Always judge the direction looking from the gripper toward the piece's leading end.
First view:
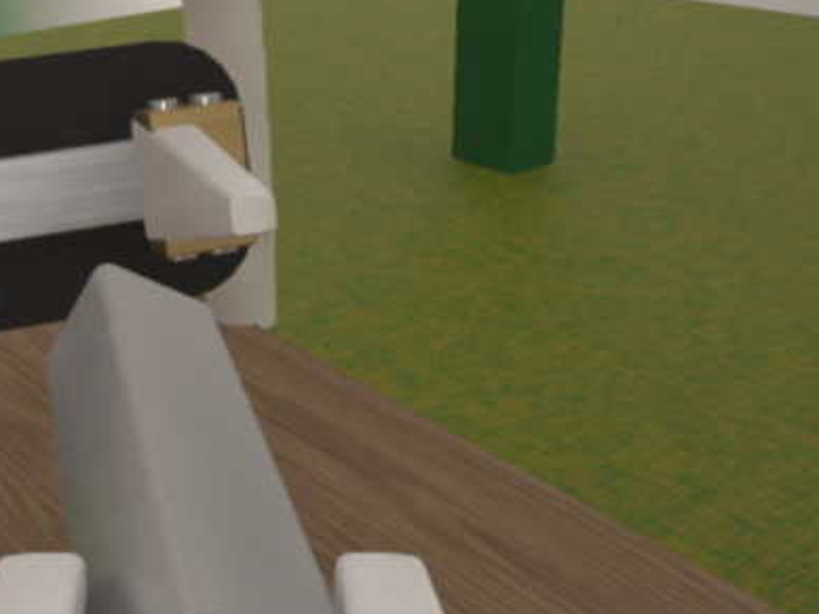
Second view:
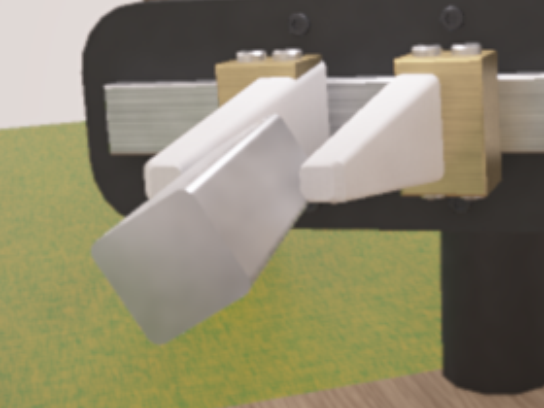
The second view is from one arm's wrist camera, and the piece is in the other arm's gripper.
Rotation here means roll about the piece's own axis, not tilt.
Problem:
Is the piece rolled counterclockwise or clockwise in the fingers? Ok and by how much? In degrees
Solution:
29° clockwise

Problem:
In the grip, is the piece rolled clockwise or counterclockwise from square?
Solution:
Clockwise
